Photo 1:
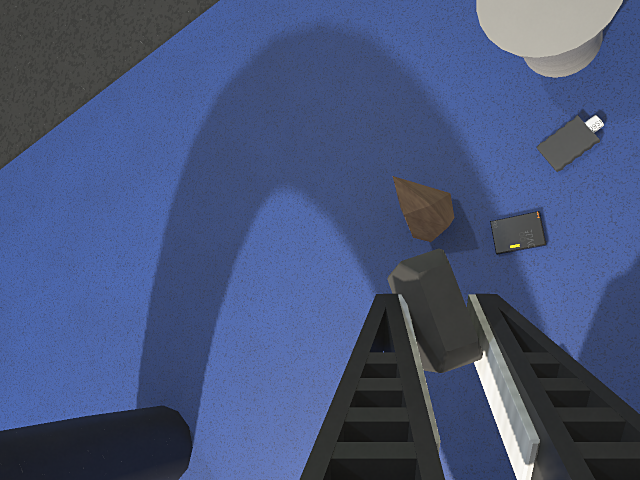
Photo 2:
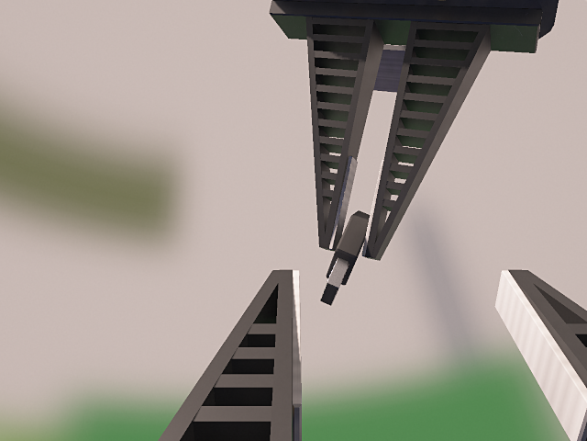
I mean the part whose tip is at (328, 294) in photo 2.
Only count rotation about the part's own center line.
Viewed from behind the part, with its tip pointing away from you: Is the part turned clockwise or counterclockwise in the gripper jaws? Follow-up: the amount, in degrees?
Counterclockwise, 18.6 degrees

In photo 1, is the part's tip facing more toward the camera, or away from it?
Away

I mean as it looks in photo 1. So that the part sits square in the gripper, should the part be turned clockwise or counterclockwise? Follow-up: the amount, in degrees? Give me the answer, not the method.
Clockwise, 18.6 degrees

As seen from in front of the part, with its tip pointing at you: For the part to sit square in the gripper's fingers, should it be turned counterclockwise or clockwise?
Counterclockwise
